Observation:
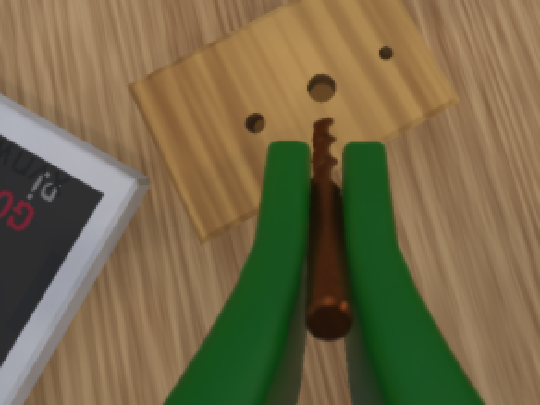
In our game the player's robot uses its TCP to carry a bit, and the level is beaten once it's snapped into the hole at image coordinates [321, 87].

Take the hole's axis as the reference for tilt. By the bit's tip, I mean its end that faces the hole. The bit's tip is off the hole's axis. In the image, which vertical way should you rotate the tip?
Down
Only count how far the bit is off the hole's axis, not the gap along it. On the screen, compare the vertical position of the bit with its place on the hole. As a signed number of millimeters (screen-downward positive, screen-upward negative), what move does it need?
-7.1 mm
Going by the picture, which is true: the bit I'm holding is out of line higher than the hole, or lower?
lower
